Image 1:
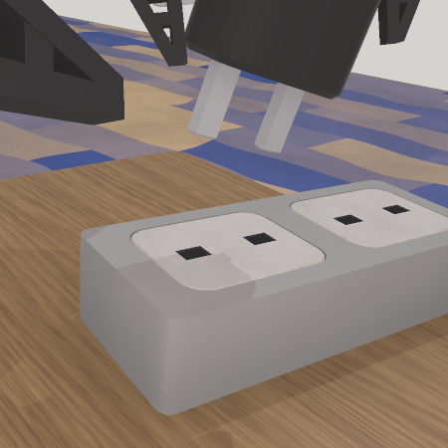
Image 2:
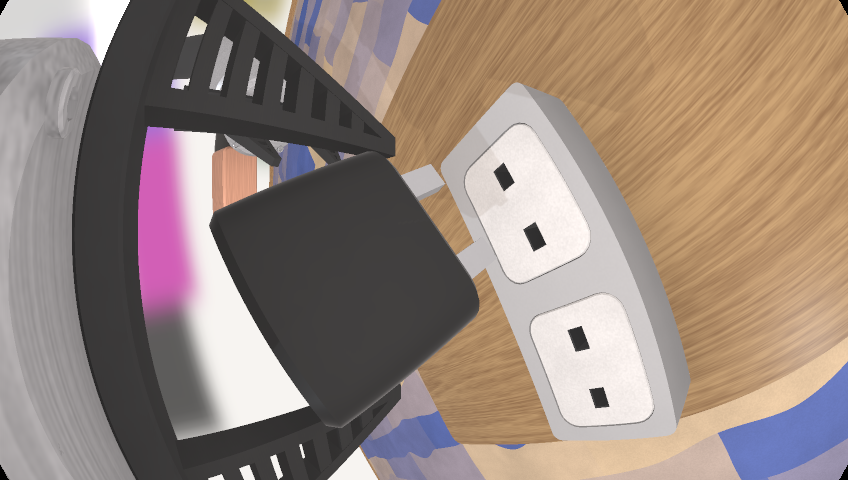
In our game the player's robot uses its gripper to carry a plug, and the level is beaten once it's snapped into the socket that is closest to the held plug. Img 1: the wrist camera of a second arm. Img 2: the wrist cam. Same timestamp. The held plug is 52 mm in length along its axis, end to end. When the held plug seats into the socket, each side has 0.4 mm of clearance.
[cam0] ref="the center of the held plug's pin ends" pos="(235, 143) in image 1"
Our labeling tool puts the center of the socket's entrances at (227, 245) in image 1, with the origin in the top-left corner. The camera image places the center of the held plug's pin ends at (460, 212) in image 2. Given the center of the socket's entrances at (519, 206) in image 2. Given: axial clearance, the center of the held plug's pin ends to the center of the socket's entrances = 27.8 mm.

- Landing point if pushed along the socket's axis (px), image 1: (223, 242)
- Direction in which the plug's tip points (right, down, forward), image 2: [0.70, -0.42, 0.57]
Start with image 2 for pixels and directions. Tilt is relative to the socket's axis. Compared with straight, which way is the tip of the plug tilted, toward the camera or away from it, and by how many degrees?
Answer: Away from the camera, 3°
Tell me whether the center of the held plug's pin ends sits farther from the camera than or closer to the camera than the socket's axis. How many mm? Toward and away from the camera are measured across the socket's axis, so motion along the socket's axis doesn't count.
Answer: Closer, 2.1 mm
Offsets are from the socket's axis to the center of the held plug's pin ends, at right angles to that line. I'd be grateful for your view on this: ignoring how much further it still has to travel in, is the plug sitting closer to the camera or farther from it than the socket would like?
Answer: closer
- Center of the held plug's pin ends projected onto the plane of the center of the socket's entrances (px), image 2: (524, 203)
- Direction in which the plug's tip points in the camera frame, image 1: [-0.32, 0.89, 0.32]
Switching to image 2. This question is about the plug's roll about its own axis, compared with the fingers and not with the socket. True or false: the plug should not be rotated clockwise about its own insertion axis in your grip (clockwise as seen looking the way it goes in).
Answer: False
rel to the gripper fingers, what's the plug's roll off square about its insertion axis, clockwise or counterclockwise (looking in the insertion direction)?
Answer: counterclockwise
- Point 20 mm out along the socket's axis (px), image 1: (236, 175)
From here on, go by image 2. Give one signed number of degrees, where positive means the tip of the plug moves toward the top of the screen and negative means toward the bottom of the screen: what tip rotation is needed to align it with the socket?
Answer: -15
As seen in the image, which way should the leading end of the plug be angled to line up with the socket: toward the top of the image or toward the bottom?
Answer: bottom
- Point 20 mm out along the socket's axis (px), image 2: (476, 212)
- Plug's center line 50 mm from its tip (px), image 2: (270, 324)
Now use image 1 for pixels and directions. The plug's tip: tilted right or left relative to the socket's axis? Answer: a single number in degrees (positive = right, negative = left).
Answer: -14
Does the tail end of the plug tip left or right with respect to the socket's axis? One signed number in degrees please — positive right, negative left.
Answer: 14
